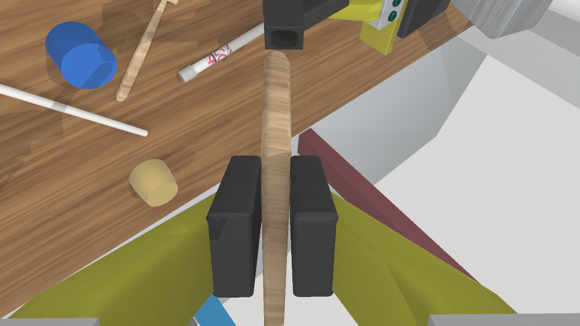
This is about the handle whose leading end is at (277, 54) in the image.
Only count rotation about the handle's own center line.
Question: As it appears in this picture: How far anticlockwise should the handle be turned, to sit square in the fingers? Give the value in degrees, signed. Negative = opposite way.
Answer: 16
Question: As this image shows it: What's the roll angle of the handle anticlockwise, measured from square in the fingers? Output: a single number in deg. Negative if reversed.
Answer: -16
